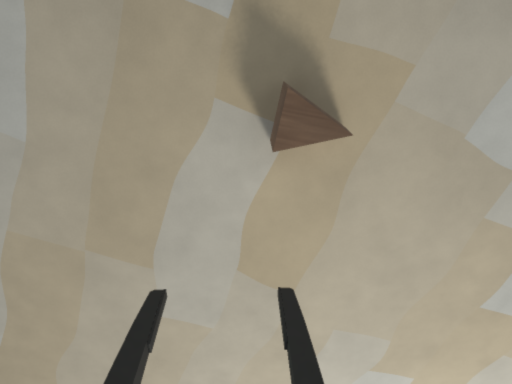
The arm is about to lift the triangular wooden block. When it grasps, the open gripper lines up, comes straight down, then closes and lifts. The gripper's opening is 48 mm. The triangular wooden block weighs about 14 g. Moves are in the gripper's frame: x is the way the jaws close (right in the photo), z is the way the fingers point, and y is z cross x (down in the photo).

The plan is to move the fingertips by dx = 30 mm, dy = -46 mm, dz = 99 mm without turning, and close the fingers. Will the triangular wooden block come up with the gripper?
No

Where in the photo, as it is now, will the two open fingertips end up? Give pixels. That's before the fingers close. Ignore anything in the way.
(238, 127) and (312, 127)

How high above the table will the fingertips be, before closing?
9 mm

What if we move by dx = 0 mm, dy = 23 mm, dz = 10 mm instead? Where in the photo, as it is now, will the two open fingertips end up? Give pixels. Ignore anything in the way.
(176, 313) and (274, 312)

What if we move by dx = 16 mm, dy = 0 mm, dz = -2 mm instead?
(203, 295) and (314, 293)

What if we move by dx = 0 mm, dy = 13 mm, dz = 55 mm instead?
(188, 243) and (268, 242)

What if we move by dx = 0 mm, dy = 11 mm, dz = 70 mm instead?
(191, 227) and (267, 226)

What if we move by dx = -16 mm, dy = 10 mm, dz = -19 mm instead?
(119, 346) and (241, 344)

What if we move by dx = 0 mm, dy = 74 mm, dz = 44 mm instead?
(193, 330) and (267, 329)

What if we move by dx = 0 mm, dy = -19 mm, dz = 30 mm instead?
(175, 219) and (273, 218)

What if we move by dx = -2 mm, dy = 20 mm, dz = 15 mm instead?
(173, 301) and (269, 299)
